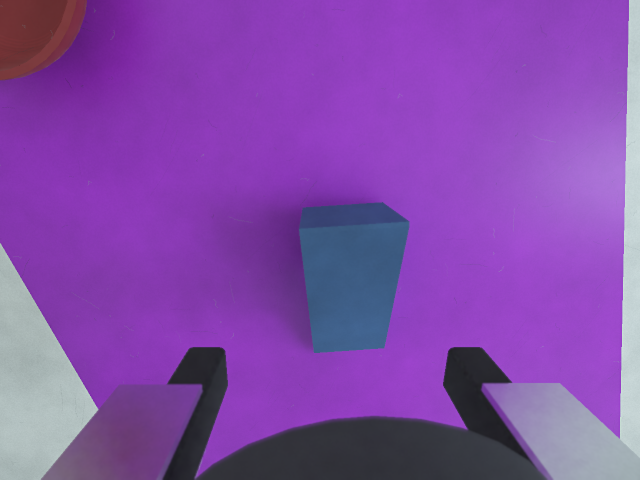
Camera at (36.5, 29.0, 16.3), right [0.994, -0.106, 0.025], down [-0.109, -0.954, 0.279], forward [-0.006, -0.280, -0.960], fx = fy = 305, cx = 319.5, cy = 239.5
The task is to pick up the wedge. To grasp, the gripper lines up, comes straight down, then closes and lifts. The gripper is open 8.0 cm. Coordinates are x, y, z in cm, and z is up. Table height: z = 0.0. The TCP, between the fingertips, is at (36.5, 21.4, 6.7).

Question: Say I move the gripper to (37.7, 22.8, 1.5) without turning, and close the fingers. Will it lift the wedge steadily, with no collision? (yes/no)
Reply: yes
